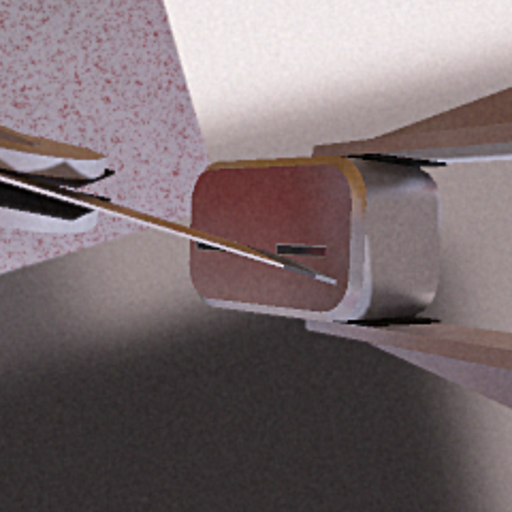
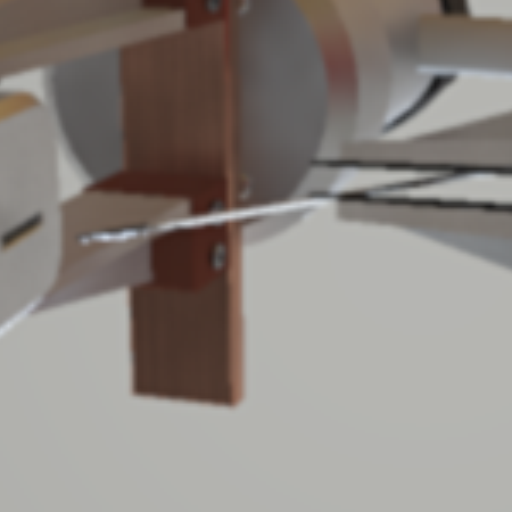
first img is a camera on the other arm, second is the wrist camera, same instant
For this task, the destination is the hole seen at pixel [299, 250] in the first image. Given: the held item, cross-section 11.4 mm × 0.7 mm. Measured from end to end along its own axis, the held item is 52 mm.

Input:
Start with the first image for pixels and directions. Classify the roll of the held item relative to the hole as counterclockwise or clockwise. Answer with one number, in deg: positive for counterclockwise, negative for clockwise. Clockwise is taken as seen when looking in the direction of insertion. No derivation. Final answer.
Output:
-14
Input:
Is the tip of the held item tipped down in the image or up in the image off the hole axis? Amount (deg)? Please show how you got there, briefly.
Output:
Tip at (316, 272)
30 mm back along its center line: (142, 218)
If it were straight, that would be at (148, 273)
The difference has a component of 55.4 px up in the image
At about 7.57 px/mm, that's 55.4 / 7.57 = 7.3 mm
Its back end leans asin(7.3 / 30) = 14° that way, so its tip points down in the image
Answer: Down, 14°
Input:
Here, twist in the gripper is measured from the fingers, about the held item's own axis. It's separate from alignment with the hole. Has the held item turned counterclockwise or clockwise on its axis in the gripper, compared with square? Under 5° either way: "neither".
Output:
neither
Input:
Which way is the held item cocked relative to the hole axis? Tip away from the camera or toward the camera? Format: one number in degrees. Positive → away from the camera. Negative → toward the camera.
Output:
-7
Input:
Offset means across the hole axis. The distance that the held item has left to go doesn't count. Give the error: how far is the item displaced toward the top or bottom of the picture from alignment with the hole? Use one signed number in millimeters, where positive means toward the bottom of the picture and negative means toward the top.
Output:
+3.6 mm
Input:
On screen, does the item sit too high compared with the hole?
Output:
No
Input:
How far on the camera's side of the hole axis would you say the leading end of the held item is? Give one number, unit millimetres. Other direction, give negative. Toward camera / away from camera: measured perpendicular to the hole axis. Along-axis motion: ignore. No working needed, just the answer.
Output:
10.2
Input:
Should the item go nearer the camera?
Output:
No
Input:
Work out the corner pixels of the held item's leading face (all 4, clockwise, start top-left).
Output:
(298, 261), (336, 280), (335, 284), (296, 265)
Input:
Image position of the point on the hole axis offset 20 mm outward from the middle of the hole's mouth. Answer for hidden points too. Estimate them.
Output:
(202, 248)
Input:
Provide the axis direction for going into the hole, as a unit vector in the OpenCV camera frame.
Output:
[0.66, -0.01, 0.75]
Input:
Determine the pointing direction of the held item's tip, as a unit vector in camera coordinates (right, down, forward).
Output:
[0.72, 0.24, 0.66]
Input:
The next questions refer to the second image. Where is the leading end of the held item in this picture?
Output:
(99, 236)
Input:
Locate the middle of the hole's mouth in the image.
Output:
(23, 230)
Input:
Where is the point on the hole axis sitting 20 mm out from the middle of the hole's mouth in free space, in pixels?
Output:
(182, 239)
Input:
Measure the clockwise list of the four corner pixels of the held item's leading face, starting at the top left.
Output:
(75, 235), (120, 232), (121, 237), (76, 240)
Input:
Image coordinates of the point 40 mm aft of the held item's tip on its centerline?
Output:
(389, 188)
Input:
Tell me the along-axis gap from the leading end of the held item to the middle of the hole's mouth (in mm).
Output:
5.7 mm
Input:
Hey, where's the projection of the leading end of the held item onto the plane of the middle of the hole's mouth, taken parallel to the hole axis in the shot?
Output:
(56, 233)
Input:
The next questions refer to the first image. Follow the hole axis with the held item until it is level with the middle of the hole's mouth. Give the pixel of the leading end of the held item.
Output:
(341, 272)
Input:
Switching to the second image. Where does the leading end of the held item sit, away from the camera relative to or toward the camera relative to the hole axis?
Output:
Away
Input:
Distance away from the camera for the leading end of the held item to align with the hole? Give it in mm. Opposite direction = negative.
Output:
-10.8
